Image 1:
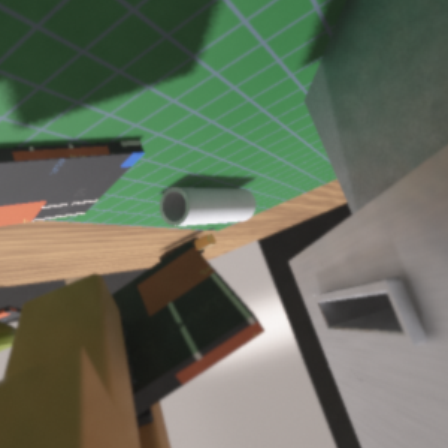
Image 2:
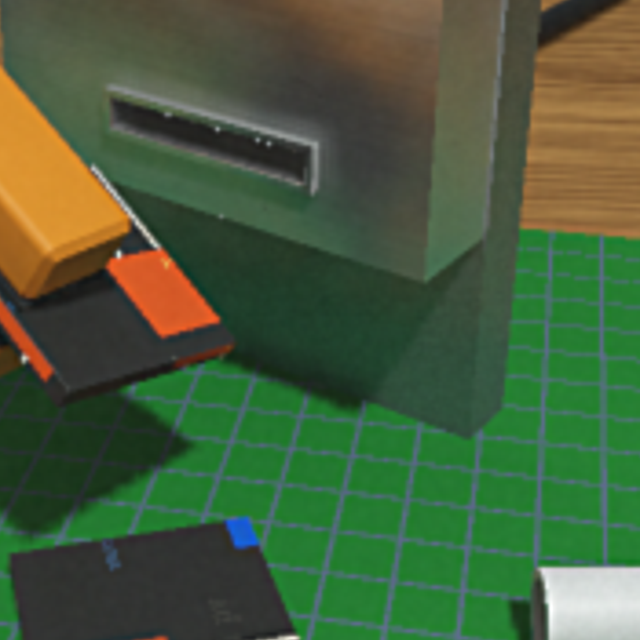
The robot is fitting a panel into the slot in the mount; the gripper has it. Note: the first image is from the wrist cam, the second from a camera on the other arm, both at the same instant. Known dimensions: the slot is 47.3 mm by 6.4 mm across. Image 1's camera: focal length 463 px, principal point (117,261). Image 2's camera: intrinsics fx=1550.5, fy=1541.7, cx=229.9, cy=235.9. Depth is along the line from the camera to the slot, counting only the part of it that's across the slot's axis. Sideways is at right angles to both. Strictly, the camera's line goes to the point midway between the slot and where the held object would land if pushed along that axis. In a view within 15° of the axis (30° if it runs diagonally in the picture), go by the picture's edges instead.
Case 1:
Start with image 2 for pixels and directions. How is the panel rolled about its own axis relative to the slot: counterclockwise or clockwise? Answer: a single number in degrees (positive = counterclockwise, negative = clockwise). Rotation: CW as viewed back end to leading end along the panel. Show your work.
Across its leading end, its midline runs from (90,173) to (231,349)
Matched to the slot, that would run from (68,227) to (256,293)
So it's rolled about 32° clockwise
So: -32
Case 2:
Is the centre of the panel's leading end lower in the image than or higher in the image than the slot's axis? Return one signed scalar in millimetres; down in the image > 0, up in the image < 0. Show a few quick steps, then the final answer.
Leading end at (158,259), slot at (203,139)
Gap along the axis ≈ 21.3 mm
Pushed straight in, it lands at (225,219)
Its miss has a component of 80.2 px down in the image
Scale that way ≈ 5.05 px/mm
Offset = 80.2 / 5.05 = 15.9 mm
So: 15.9
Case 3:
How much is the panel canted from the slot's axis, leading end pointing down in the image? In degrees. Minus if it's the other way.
12
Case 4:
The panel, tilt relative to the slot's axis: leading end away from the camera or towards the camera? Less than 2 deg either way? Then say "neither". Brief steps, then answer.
If it were straight, the panel would be seen about 47° from end-on
It's seen about 38° from end-on
Its back end leans 47 - 38 = 9° towards the camera, so its leading end points away from the camera
So: away
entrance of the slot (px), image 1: (349,314)
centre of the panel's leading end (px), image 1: (220,277)
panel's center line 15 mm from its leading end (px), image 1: (165,314)
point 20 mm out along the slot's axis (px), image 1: (252,344)
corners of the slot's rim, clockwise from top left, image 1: (317,302), (386,293), (403,333), (327,327)
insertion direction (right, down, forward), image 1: [0.93, -0.33, -0.15]
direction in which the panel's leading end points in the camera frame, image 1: [0.81, -0.57, -0.10]
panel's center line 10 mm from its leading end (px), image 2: (126,265)
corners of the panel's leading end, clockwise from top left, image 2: (95,165), (237,341), (224,356), (84,181)
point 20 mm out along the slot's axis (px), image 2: (138,174)
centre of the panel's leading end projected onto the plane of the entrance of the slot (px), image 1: (314,245)
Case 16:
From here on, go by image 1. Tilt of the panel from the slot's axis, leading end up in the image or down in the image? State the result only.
up
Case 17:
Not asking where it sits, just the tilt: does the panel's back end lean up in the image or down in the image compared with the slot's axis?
down
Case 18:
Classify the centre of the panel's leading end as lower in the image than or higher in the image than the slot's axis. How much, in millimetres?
15.8 mm higher
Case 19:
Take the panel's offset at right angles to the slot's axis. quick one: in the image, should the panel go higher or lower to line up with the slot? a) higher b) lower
b
